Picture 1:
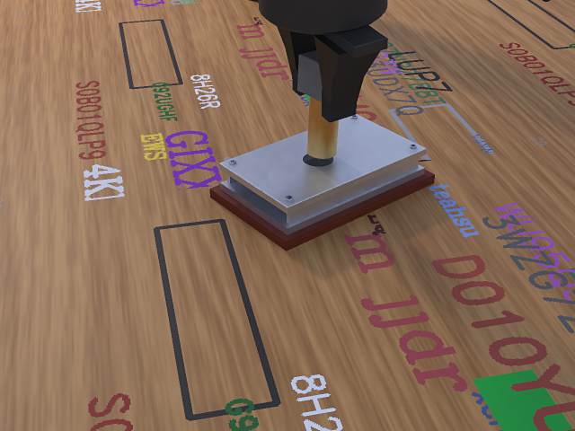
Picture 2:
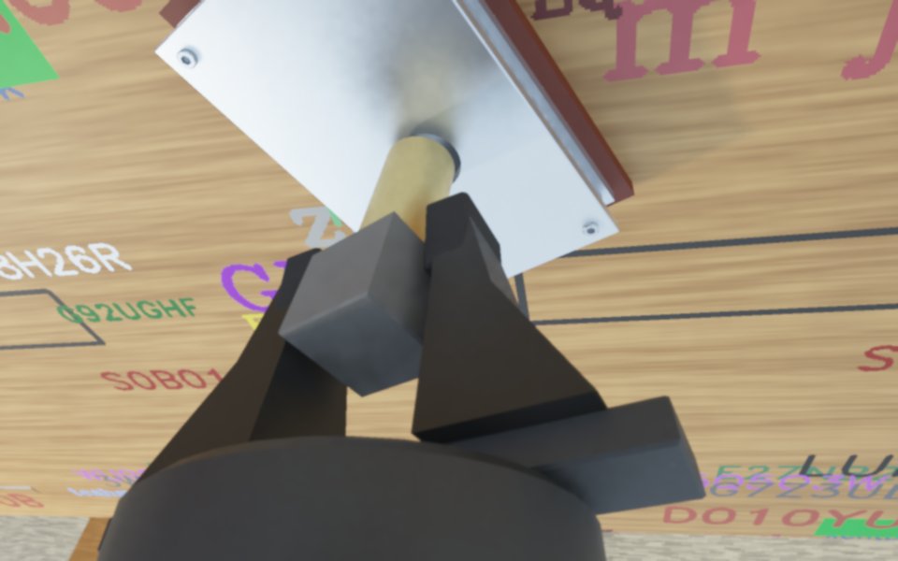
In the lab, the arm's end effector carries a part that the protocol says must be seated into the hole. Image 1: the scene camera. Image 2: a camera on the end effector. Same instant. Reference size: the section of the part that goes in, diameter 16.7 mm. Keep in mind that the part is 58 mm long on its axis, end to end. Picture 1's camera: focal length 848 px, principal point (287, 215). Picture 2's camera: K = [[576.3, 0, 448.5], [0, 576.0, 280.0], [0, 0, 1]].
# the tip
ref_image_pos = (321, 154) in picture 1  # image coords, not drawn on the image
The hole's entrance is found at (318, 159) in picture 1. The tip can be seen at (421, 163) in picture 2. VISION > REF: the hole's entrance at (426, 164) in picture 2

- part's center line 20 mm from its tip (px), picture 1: (323, 121)
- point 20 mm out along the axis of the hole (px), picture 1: (318, 127)
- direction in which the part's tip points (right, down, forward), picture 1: [-0.04, 0.87, 0.50]
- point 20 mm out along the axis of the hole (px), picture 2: (415, 217)
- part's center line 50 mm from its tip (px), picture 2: (374, 318)
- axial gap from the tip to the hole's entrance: 3 mm
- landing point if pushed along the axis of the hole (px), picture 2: (422, 157)
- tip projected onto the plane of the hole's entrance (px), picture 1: (321, 158)

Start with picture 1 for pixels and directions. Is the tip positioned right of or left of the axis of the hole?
right

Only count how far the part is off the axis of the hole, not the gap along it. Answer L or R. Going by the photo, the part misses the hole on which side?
R

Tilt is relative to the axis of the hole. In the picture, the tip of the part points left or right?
left

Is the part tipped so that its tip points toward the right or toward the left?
Its tip points toward the left.

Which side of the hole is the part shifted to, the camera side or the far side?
The far side, 1 mm.

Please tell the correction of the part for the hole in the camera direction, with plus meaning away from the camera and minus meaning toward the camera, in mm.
-1 mm

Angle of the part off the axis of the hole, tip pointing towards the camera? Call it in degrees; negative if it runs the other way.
+2

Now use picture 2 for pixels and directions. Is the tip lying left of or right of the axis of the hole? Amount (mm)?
left, 1 mm

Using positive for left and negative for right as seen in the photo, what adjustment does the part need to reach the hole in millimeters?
-1 mm
